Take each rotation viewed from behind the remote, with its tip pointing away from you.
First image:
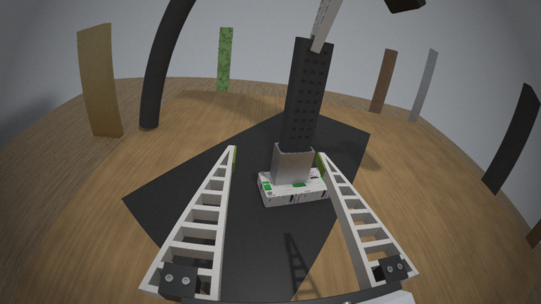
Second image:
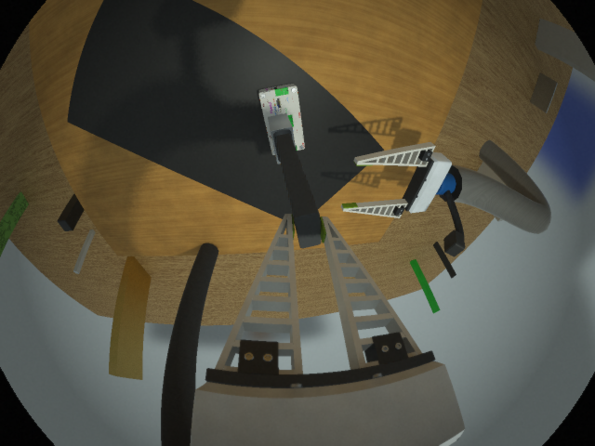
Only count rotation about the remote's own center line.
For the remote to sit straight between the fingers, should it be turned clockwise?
Yes
